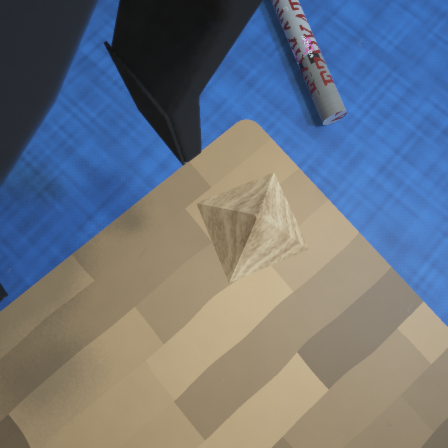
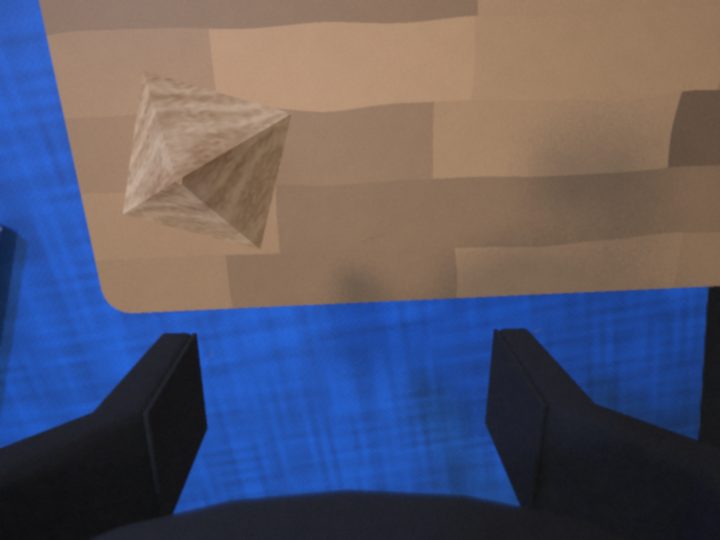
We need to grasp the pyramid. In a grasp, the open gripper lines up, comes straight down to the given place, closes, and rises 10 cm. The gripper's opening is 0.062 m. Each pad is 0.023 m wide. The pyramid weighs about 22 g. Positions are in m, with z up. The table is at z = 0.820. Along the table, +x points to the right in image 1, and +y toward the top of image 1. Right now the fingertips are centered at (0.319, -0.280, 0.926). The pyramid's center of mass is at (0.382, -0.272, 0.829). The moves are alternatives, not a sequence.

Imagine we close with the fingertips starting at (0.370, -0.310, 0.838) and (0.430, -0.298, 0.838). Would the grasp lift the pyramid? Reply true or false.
false

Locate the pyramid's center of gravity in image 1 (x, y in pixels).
(253, 223)

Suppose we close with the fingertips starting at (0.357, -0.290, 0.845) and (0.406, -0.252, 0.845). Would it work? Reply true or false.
false

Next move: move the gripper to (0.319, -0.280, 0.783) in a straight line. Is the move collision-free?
No
